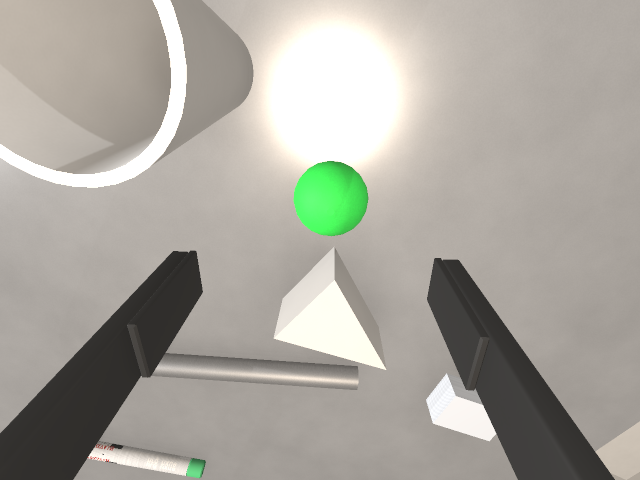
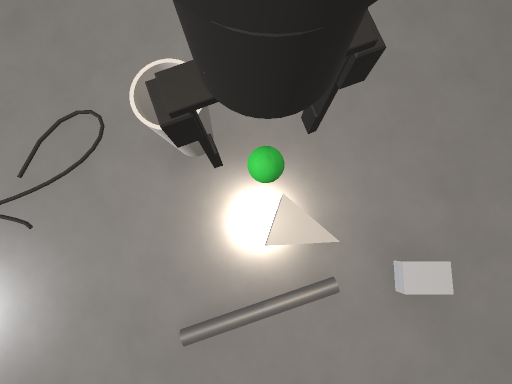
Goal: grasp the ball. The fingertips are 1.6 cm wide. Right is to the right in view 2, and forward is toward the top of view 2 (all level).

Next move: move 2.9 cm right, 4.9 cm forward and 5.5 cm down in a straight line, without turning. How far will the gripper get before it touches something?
All the way
